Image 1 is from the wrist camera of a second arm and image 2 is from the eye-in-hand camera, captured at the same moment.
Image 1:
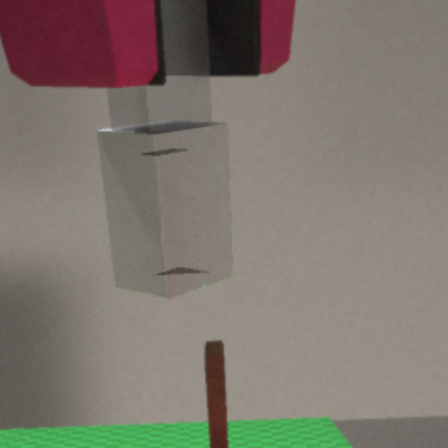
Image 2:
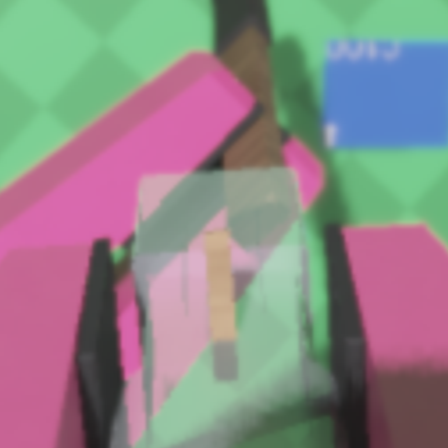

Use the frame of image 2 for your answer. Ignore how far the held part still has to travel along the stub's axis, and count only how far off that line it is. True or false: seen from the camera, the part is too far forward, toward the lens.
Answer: True
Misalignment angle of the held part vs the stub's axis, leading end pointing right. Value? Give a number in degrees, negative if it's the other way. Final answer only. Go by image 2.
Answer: 0
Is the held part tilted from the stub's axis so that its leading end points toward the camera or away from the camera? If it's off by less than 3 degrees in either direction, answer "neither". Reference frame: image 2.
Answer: neither
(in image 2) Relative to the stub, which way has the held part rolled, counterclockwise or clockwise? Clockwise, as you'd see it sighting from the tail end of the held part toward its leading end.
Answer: Clockwise
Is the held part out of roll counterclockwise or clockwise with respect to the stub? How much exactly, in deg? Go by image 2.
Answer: 41 degrees clockwise
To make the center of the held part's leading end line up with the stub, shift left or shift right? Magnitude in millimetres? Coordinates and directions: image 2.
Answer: 3 mm right
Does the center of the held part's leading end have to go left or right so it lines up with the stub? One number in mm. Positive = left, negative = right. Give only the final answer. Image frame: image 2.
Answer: -3
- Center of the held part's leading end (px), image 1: (174, 281)
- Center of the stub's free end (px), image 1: (214, 346)
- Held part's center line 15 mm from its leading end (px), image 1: (165, 158)
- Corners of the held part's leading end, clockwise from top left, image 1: (112, 287), (180, 265), (235, 276), (168, 300)
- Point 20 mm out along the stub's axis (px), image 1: (206, 193)
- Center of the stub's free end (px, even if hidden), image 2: (259, 226)
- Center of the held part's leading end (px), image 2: (221, 227)
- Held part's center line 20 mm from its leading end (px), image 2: (224, 320)
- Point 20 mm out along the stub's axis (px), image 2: (266, 312)
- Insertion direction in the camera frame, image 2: [-0.03, -0.40, 0.92]
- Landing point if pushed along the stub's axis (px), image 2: (220, 191)
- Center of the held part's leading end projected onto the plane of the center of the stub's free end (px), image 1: (180, 348)
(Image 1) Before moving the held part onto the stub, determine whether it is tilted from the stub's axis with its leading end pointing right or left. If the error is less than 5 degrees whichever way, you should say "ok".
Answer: ok
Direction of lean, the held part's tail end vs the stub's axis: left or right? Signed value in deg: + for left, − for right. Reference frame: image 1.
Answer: 0
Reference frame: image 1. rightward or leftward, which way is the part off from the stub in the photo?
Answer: leftward
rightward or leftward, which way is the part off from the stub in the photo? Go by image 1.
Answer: leftward
